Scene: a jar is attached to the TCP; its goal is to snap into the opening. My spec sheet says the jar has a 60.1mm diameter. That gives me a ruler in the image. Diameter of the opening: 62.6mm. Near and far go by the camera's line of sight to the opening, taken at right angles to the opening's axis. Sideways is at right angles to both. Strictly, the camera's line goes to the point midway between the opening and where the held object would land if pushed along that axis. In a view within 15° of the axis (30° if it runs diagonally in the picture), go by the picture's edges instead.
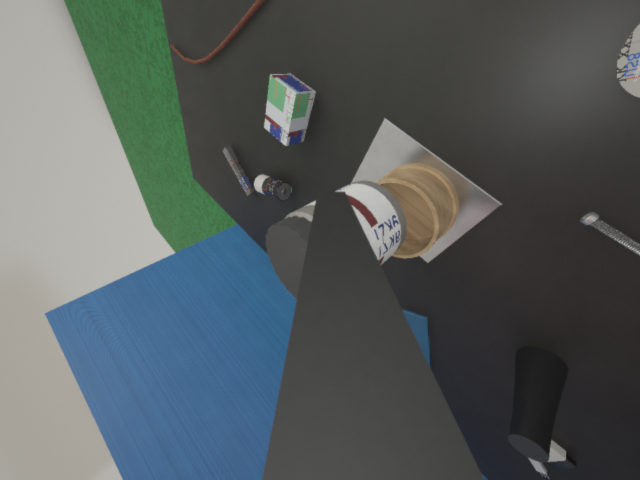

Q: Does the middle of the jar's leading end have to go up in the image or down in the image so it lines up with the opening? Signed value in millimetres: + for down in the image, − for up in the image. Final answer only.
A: 12.3
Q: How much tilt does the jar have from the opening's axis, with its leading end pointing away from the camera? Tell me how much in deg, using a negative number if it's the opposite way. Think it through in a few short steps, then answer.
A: If it were straight, the jar would be seen about 41° from end-on
It's seen about 43° from end-on
Its rear end leans 43 - 41 = 2° away from the camera, so its leading end points toward the camera
Answer: -2
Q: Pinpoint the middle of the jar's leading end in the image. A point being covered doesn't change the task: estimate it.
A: (370, 219)
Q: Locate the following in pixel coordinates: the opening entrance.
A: (393, 221)
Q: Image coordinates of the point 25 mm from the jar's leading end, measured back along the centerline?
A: (349, 233)
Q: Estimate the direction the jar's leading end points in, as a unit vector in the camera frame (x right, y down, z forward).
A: [0.70, -0.44, 0.57]
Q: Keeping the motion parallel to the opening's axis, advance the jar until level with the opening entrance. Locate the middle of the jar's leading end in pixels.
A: (384, 209)
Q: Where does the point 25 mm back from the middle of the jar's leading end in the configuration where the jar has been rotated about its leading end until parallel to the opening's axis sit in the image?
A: (350, 233)
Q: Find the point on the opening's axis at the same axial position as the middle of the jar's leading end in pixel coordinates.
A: (380, 231)
